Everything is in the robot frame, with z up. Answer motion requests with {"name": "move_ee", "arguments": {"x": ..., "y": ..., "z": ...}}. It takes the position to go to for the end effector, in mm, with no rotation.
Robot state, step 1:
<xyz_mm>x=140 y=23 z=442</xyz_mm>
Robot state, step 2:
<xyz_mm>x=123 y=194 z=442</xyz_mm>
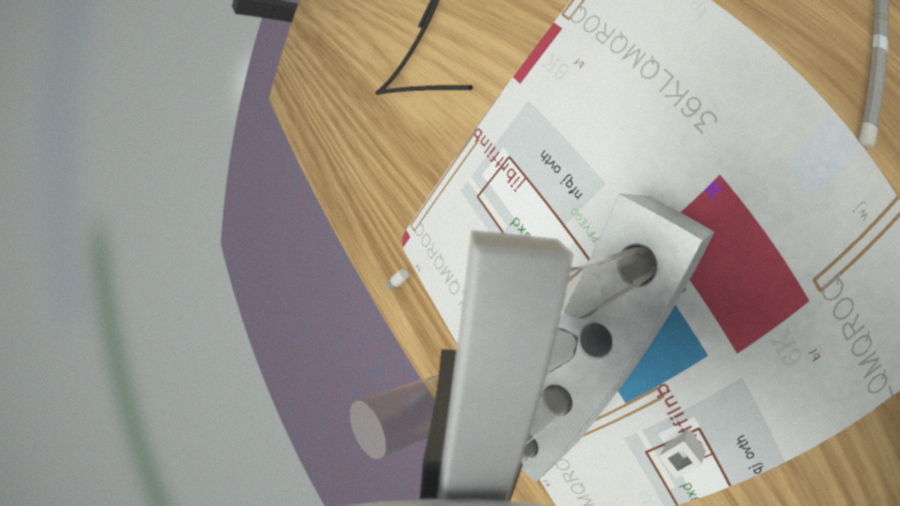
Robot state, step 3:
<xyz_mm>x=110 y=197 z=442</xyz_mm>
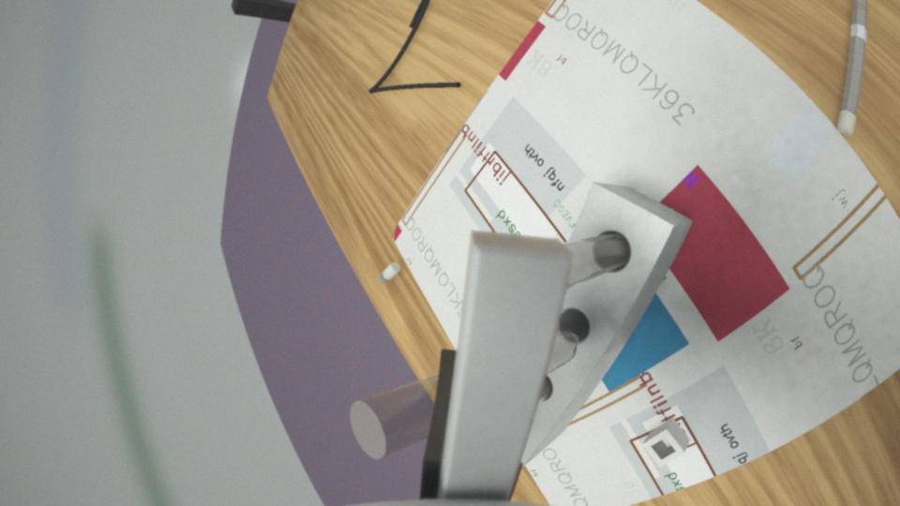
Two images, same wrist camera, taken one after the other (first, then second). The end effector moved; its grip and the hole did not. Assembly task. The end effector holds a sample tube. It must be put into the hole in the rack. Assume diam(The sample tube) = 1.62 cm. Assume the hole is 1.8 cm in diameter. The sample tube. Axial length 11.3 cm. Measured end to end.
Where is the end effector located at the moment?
x=110 y=197 z=442
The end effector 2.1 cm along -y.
{"name": "move_ee", "arguments": {"x": 110, "y": 176, "z": 442}}
